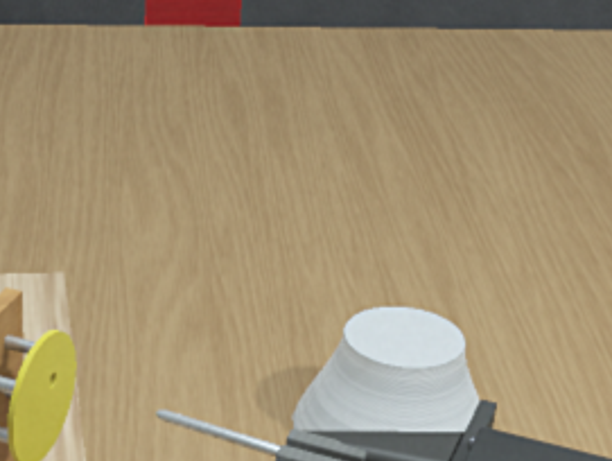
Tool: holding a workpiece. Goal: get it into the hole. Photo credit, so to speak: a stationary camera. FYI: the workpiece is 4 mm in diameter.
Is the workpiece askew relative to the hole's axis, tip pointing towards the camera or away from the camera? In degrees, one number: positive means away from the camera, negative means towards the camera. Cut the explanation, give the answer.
-2
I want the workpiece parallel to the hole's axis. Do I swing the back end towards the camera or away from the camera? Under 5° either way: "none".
none
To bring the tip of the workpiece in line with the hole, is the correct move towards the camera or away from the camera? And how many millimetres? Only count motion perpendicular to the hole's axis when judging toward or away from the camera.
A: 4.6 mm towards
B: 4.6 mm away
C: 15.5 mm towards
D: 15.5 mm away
A
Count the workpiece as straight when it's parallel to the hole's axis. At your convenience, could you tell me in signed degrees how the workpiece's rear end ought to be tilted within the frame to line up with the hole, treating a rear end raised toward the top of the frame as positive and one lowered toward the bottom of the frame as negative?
+2°
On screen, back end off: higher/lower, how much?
Lower, 2°
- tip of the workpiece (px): x=156, y=413
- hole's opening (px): x=52, y=380
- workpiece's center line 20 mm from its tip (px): x=211, y=430
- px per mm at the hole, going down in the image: 2.9
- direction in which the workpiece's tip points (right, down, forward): [-0.89, -0.28, 0.36]
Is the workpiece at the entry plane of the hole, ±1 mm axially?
no
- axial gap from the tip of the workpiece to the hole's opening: 38.5 mm
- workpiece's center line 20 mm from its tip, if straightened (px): x=211, y=428
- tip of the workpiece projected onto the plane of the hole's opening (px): x=56, y=386
